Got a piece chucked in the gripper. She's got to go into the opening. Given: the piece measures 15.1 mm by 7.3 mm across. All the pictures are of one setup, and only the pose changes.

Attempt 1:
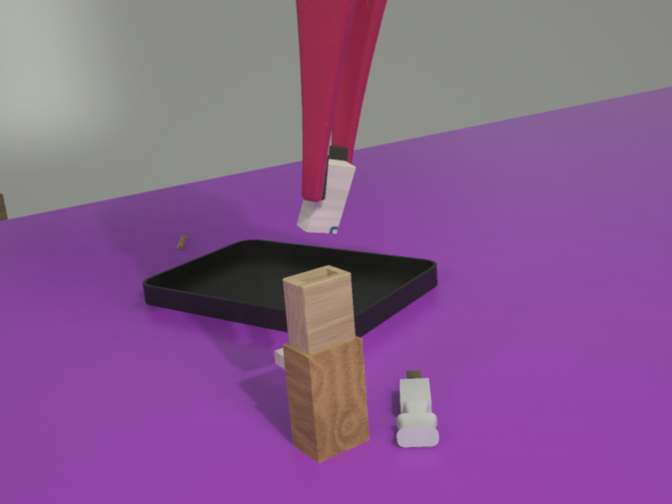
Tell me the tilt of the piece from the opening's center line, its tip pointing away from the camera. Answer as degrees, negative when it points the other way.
3
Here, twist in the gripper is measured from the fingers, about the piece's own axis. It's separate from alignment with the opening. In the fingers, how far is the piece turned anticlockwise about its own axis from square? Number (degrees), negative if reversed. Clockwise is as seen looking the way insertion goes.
-30
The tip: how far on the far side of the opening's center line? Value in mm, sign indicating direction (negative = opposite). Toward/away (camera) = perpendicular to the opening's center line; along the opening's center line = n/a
-0.5
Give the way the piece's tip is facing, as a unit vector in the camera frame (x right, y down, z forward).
[-0.27, 0.91, 0.31]

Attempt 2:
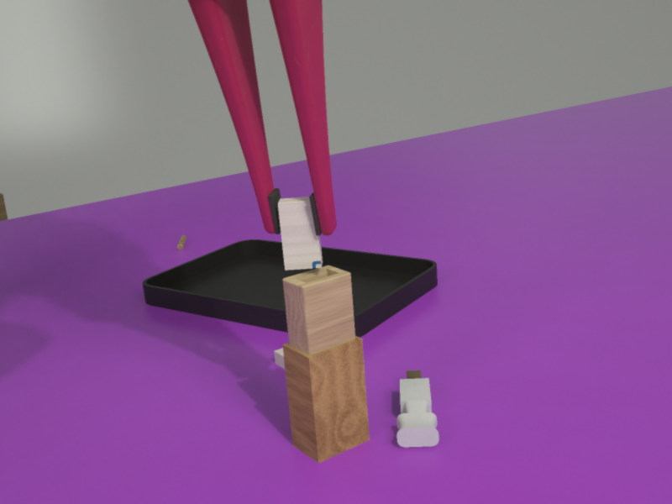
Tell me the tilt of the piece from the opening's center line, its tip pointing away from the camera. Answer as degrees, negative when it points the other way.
1
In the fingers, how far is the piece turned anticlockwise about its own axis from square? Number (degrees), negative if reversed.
20
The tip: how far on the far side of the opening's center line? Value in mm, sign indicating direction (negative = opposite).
5.4
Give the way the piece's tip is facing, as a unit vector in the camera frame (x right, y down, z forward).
[0.08, 0.95, 0.30]

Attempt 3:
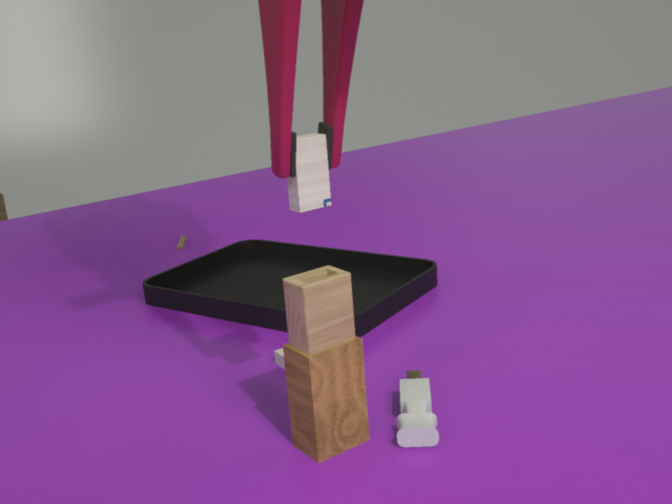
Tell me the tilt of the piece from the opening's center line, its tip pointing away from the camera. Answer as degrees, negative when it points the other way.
0
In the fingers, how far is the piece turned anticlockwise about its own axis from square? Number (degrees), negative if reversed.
0
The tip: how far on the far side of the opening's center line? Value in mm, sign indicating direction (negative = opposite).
0.0
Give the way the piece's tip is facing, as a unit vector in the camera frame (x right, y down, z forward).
[0.08, 0.96, 0.28]

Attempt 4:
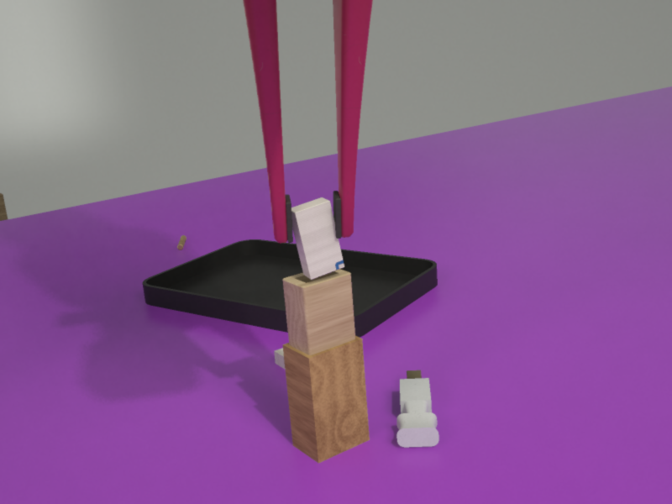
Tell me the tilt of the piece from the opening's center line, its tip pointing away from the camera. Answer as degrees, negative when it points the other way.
4
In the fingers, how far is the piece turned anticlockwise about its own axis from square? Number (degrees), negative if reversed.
18
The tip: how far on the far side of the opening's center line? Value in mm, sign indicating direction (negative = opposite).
-4.6
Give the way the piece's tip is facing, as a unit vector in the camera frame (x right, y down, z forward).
[0.20, 0.91, 0.35]
